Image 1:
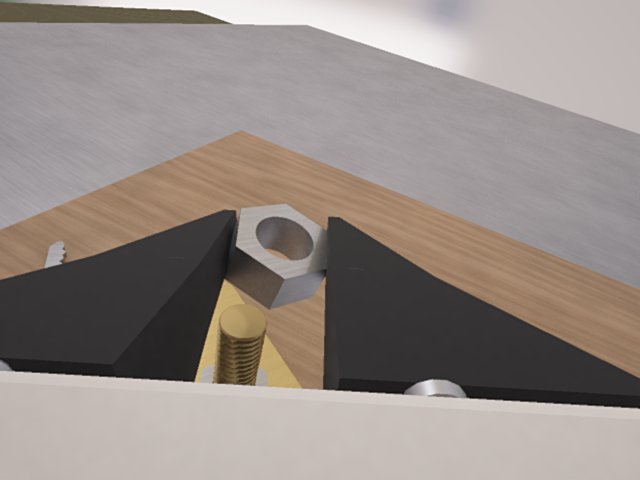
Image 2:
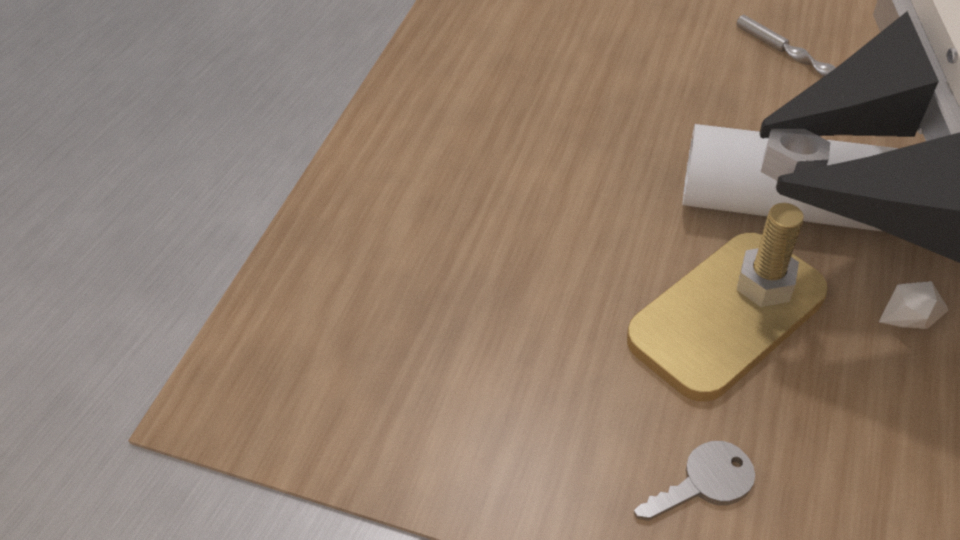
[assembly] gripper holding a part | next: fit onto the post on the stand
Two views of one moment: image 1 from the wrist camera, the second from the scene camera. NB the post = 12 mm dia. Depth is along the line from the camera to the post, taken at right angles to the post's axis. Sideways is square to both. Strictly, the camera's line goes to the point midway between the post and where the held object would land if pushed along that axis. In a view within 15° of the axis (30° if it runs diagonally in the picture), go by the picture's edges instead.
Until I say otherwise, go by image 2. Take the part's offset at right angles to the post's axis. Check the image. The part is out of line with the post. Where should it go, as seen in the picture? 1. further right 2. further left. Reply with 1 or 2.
1
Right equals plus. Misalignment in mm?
-3 mm
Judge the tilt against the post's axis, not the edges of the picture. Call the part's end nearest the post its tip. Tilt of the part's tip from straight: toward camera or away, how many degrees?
Toward, 12°
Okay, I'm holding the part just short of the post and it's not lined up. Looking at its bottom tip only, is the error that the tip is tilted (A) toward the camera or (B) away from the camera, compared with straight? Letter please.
A
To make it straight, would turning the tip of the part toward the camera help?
No
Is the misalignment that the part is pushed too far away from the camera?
Yes
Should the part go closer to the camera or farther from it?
Closer
